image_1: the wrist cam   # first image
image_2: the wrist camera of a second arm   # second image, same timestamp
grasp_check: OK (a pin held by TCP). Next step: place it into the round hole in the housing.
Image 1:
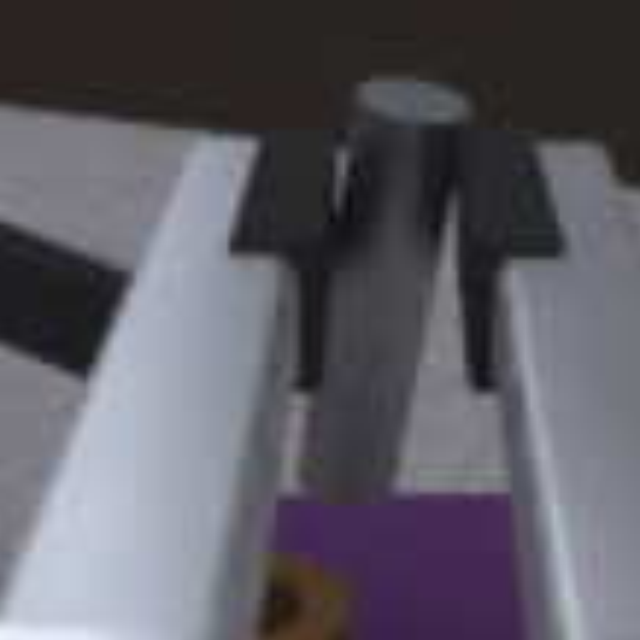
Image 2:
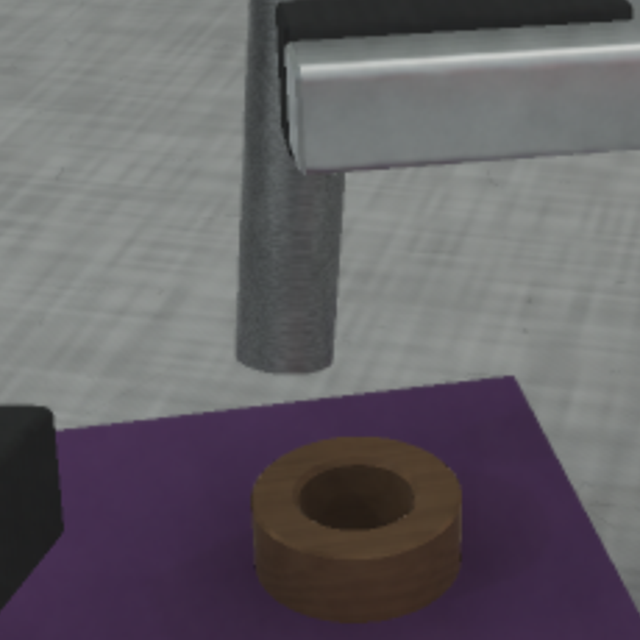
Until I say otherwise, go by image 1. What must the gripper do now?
Tilt the pin's upper end 8° to the left and 7° further from the camera, pivoting on its lower end. Move the pin 11.0 mm to the left and 5.4 mm nearer to the camera. Then slide it straight in.
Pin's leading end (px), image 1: (345, 481)
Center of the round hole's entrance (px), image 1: (246, 600)
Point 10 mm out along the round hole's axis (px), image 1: (243, 521)
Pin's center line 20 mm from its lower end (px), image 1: (374, 322)
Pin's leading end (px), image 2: (284, 356)
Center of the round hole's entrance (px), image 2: (356, 492)
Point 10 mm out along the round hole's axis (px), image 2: (354, 415)
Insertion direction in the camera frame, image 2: [-0.01, 0.81, 0.58]
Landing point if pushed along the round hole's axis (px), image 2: (289, 445)
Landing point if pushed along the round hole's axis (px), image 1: (346, 573)
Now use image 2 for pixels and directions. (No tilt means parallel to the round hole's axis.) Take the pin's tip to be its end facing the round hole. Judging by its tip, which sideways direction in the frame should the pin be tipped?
Right
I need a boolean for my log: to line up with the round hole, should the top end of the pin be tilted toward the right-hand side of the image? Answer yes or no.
no
